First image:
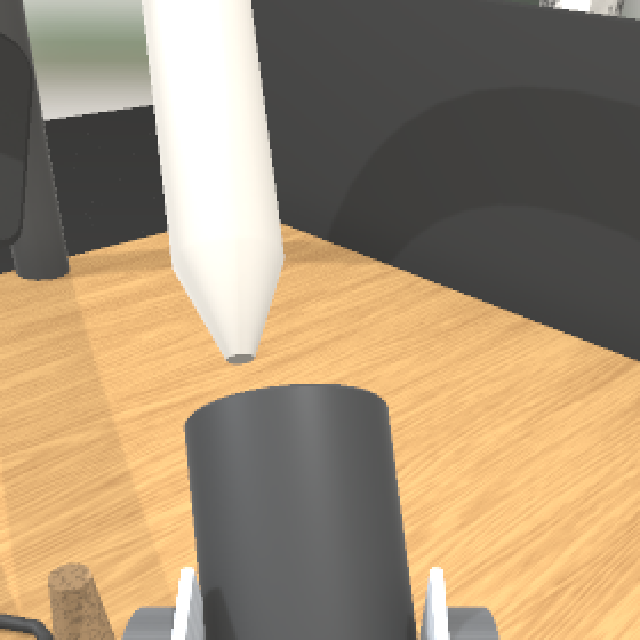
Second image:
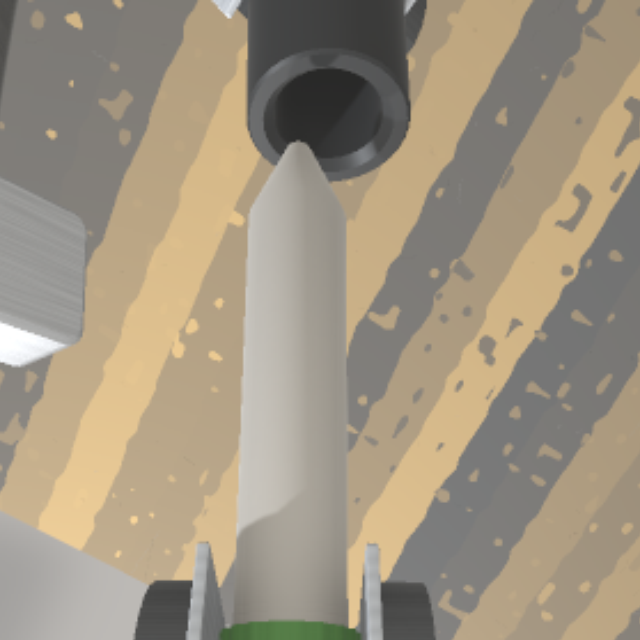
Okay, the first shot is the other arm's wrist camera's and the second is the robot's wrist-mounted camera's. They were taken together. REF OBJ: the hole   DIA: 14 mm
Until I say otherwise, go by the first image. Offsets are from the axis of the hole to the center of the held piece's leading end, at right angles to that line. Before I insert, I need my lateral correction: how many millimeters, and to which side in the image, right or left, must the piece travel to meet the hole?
4.0 mm, right

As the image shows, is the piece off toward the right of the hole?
No

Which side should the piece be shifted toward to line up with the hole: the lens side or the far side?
the far side

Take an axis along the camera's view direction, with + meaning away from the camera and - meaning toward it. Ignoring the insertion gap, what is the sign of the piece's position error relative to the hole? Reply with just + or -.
-
